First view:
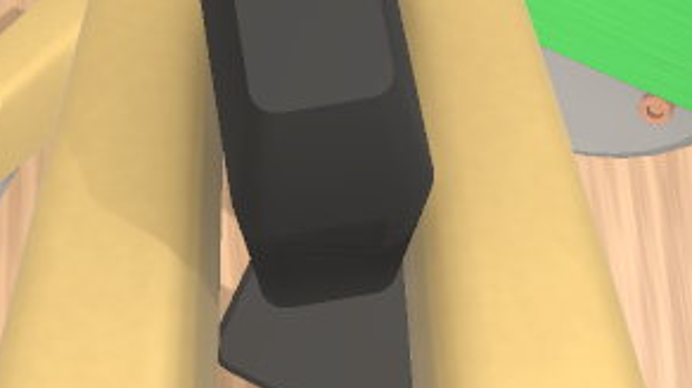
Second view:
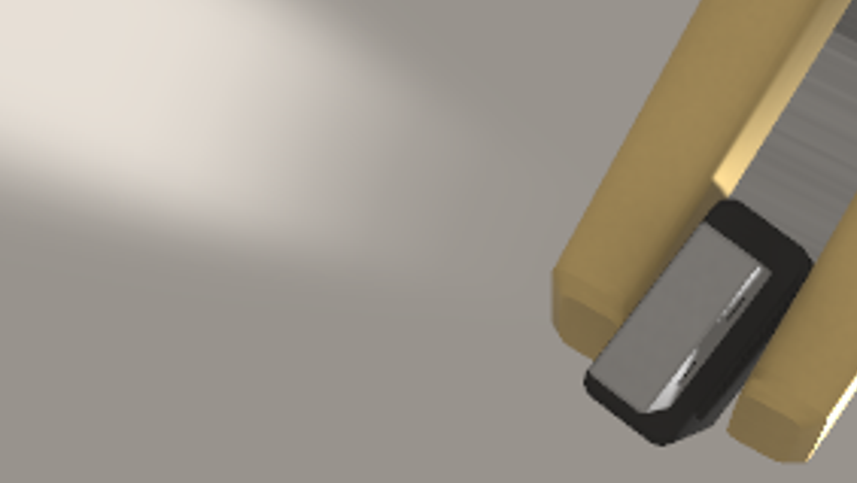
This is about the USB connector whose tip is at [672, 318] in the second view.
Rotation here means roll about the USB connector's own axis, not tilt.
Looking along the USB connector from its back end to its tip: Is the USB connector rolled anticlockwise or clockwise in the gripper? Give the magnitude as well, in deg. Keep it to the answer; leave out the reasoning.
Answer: anticlockwise, 8°

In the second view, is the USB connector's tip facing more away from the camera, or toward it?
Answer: toward

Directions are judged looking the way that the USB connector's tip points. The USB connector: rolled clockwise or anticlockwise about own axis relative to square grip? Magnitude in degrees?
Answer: anticlockwise, 8°

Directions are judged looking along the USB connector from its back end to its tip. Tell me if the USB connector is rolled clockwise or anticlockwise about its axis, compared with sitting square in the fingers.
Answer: anticlockwise

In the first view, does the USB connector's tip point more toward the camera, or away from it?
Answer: away

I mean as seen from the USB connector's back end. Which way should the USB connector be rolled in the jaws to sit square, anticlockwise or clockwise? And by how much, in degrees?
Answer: clockwise, 8°
